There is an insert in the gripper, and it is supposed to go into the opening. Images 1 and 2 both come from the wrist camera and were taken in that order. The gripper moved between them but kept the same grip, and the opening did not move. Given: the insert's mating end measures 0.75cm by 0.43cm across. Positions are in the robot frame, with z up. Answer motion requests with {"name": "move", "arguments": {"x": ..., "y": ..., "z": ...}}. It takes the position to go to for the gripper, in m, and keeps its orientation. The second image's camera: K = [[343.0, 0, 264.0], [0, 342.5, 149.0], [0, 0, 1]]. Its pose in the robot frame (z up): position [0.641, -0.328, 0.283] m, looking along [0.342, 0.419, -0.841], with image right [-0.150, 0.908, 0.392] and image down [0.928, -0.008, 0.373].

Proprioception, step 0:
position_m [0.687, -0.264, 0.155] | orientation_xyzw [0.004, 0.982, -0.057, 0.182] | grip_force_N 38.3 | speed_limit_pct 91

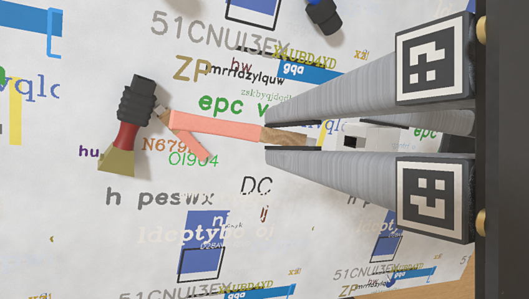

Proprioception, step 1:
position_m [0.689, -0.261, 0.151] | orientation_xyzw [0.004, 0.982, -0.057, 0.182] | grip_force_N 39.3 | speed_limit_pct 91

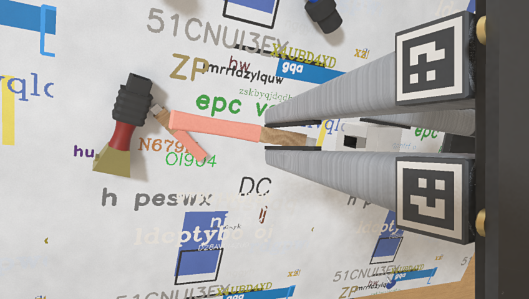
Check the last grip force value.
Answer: 39.3 N
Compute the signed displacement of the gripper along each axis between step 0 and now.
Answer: [0.002, 0.003, -0.004]
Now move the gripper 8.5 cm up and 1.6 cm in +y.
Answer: {"name": "move", "arguments": {"x": 0.689, "y": -0.245, "z": 0.236}}
